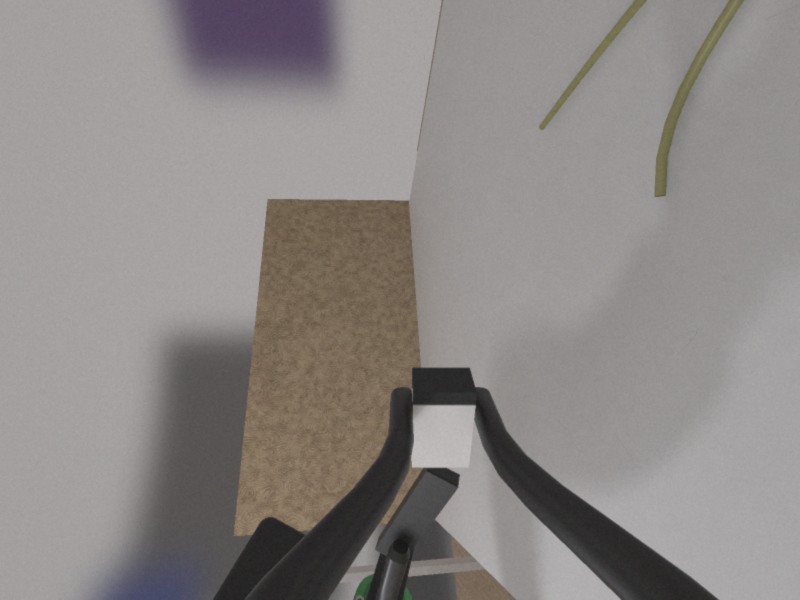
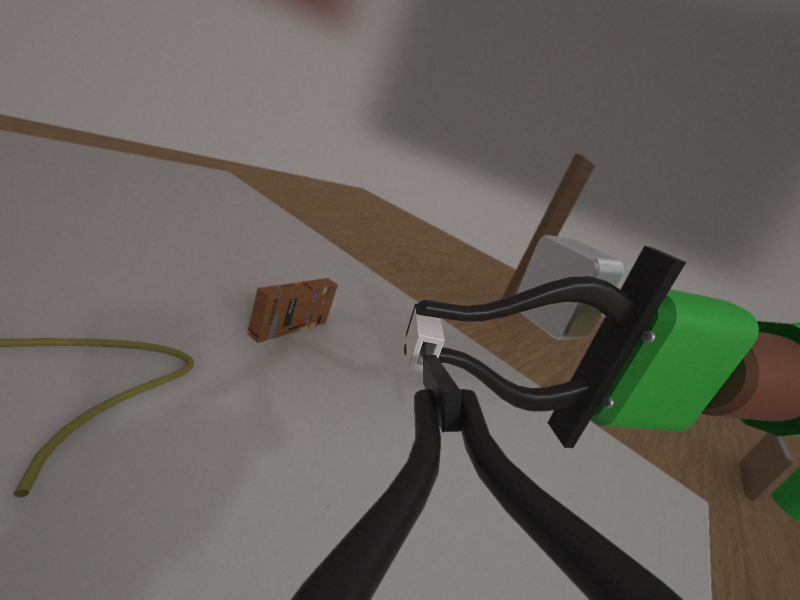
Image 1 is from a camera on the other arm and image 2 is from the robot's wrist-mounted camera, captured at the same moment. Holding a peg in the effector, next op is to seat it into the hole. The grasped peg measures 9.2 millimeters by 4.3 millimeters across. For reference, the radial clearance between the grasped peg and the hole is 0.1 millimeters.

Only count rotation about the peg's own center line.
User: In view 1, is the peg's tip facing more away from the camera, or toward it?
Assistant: Toward
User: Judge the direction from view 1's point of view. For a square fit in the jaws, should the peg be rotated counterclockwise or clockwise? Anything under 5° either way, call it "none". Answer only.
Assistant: none
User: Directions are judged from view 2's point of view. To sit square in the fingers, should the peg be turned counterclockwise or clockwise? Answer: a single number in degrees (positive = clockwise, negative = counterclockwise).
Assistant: 0
